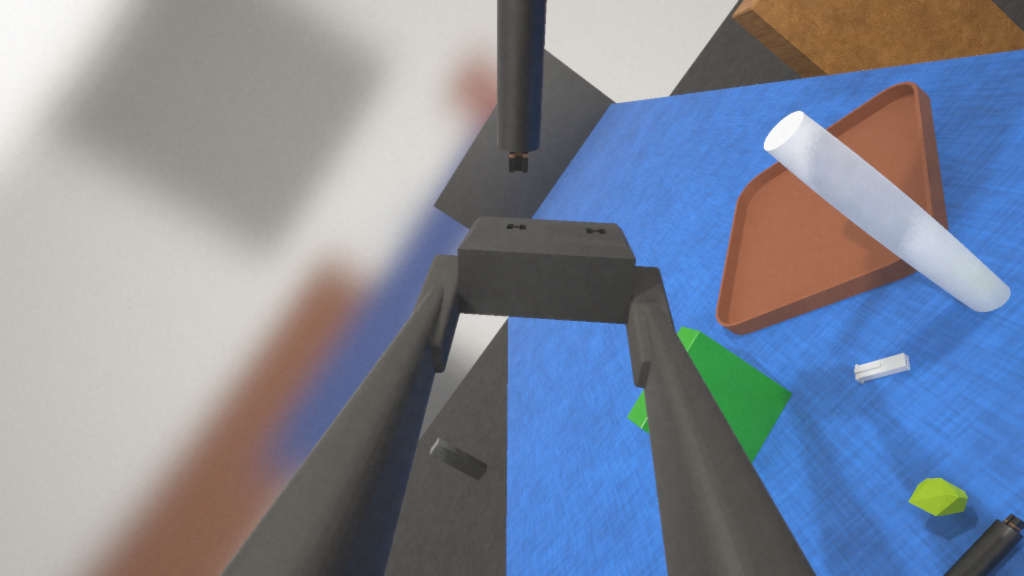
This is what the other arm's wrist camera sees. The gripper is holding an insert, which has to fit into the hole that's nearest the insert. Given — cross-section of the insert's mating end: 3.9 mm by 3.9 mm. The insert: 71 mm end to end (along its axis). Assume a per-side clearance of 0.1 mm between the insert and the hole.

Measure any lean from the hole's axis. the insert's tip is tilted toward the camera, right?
no
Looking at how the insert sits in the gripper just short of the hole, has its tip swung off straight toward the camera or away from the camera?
Its tip has swung 9° away from the camera.
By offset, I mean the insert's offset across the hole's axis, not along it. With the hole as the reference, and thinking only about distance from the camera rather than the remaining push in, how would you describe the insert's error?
Further from the camera than the target
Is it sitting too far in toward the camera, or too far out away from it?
Too far out away from it
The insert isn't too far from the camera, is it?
Yes, it is.
